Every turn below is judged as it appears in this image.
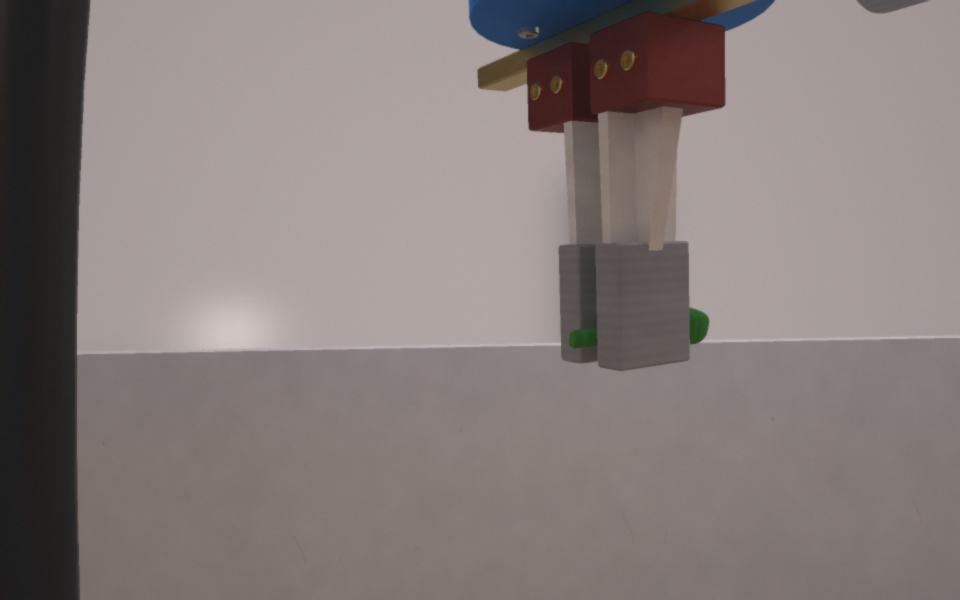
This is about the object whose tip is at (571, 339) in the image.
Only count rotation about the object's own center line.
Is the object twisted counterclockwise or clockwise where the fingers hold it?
clockwise

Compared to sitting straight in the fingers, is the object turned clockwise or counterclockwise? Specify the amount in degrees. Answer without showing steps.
clockwise, 13°
